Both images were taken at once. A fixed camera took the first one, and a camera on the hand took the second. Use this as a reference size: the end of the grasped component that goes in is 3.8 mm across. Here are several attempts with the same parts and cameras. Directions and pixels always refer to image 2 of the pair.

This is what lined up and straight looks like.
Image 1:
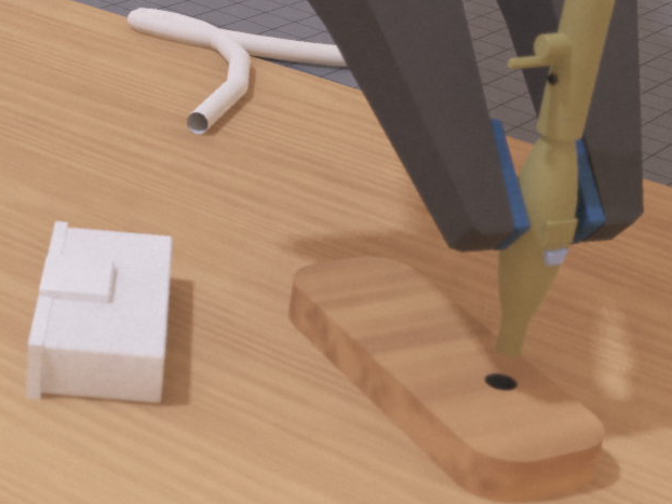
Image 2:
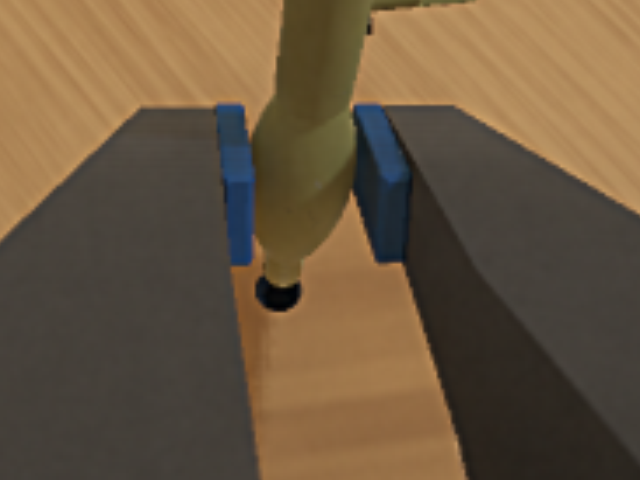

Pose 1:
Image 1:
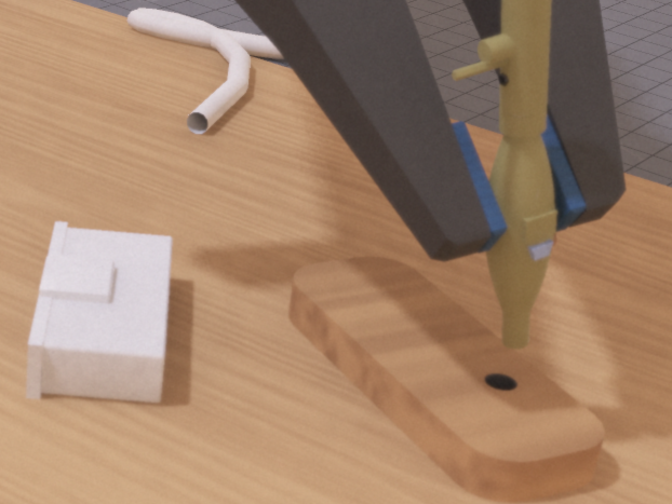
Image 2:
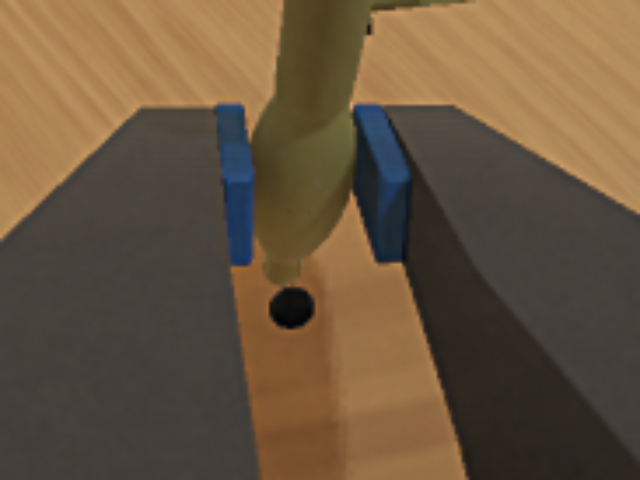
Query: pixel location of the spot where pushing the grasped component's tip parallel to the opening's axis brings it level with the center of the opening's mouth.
(291, 297)
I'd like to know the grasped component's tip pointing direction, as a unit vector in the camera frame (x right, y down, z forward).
[0.00, 0.56, 0.83]

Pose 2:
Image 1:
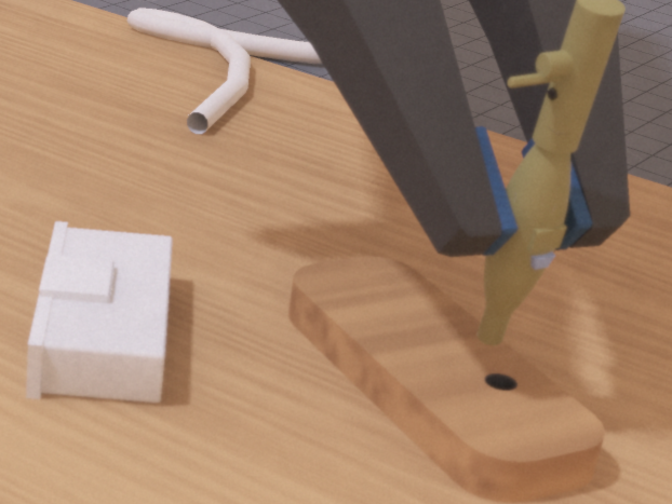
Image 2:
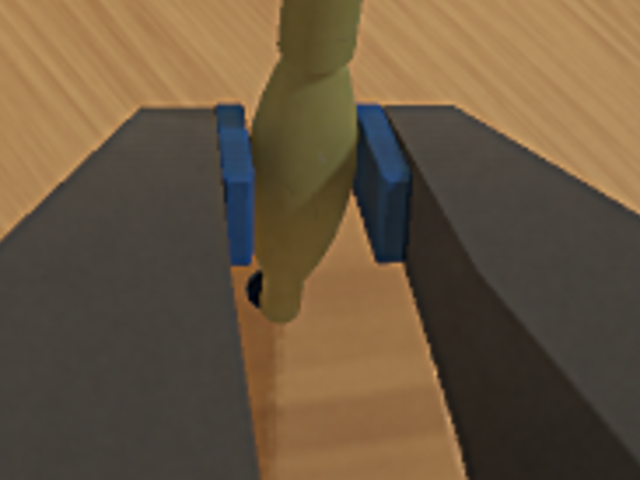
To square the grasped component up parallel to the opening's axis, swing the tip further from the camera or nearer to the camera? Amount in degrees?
10 degrees further
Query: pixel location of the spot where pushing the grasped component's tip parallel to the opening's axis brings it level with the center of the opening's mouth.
(275, 330)
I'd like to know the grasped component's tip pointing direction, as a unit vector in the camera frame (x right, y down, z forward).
[-0.03, 0.75, 0.67]

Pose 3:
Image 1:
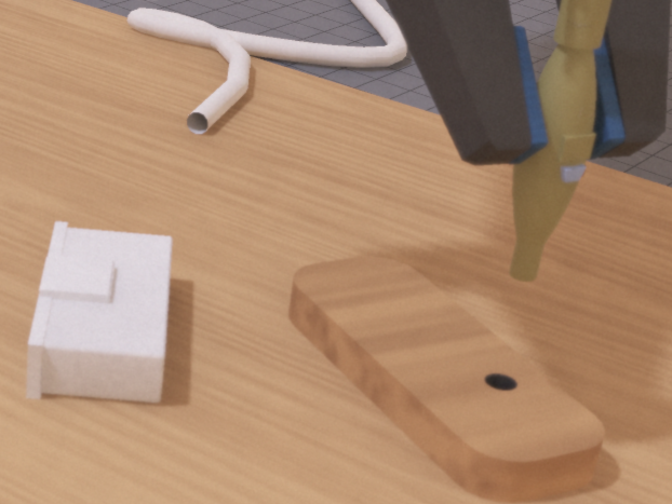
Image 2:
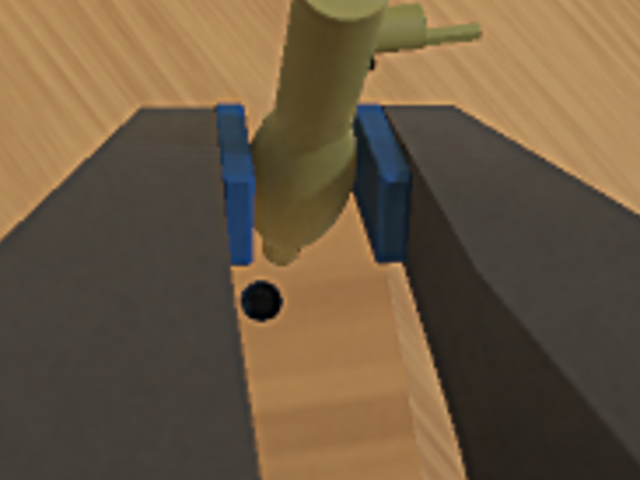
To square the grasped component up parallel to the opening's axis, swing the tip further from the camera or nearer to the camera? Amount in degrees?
0 degrees
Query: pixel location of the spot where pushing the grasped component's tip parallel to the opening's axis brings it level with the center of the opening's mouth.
(269, 296)
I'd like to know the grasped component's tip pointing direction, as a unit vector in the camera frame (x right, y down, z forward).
[0.00, 0.46, 0.89]
